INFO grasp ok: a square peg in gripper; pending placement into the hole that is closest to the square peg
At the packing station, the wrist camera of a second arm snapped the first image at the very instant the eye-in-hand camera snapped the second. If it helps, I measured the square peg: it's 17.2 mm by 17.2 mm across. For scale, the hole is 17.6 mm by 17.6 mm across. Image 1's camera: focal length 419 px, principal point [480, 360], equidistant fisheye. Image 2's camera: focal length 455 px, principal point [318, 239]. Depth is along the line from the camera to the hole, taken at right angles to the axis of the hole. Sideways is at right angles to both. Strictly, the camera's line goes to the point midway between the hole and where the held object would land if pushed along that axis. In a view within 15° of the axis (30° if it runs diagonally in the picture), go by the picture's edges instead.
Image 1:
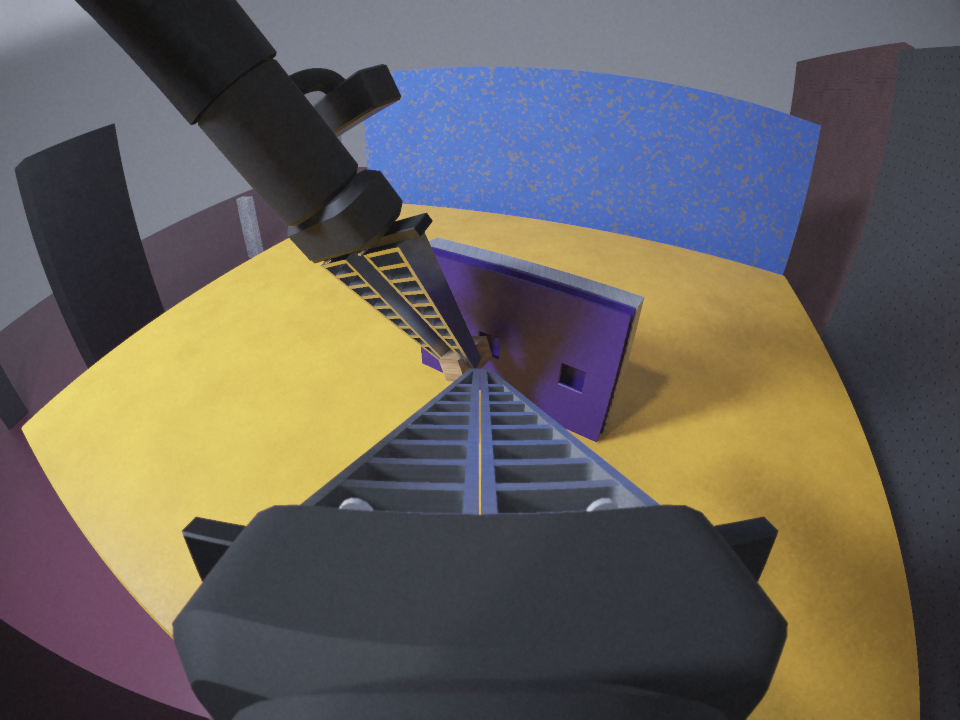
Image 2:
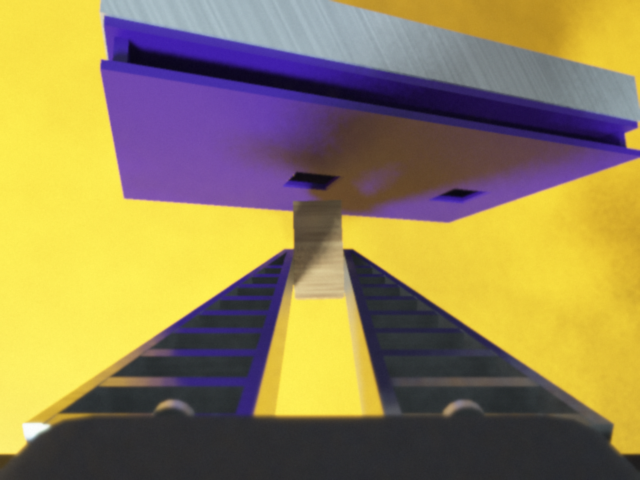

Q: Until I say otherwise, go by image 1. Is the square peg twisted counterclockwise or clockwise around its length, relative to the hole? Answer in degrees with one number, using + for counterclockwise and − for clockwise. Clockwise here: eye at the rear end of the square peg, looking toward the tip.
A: +20
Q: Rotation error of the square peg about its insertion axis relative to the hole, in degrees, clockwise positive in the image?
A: -20
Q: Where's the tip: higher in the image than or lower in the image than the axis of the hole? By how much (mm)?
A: 3.2 mm higher
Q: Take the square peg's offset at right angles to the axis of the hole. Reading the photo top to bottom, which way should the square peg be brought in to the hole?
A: Toward the bottom
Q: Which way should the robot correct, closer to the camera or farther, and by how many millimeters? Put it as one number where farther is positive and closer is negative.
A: +3.8 mm
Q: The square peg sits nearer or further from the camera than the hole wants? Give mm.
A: Nearer, 3.8 mm.
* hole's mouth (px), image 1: [488, 345]
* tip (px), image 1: [480, 346]
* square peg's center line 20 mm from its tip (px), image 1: [464, 360]
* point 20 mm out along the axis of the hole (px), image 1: [473, 358]
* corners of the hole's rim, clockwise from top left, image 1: [478, 331], [498, 339], [498, 358], [478, 350]
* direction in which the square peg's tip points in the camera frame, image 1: [0.55, -0.50, 0.67]
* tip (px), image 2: [317, 206]
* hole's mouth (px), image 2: [312, 181]
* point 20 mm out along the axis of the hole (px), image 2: [313, 232]
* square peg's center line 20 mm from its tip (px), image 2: [318, 259]
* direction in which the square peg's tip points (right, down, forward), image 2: [-0.03, -0.99, 0.17]
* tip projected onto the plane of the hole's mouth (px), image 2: [316, 177]
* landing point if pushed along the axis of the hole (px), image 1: [488, 339]
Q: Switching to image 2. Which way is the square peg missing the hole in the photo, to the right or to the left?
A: It's missing it to the right.
